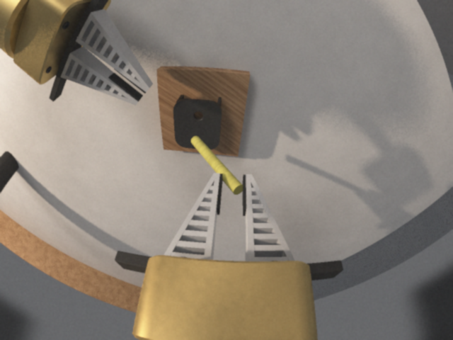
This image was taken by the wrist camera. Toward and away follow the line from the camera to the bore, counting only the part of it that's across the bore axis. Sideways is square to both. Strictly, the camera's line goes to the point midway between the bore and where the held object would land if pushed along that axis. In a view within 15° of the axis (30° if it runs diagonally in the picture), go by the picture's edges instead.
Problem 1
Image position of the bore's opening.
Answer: (198,116)
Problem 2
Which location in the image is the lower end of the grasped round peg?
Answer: (195,140)
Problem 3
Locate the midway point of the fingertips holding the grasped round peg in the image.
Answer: (232,177)
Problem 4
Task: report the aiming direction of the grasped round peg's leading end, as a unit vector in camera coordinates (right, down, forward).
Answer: [-0.50, -0.55, 0.66]
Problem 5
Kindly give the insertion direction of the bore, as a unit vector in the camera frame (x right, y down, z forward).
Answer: [0.05, -0.66, 0.75]
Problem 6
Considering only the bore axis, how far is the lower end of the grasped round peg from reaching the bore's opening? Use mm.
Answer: 19 mm
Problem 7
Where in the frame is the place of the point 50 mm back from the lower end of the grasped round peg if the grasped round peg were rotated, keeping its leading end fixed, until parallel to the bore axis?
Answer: (182,182)
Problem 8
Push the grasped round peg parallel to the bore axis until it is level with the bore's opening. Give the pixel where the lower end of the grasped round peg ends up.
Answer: (198,128)
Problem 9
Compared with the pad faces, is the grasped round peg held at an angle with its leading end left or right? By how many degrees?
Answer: left, 33°
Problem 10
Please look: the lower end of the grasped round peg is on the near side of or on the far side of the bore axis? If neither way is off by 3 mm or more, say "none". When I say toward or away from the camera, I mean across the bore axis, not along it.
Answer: far side
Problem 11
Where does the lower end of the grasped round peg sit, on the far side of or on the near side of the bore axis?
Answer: far side
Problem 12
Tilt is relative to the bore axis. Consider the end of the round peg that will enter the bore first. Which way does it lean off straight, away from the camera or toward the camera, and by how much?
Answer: Away from the camera, 14°
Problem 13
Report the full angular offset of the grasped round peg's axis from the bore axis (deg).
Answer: 33°
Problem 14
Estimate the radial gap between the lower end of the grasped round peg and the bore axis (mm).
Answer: 13 mm
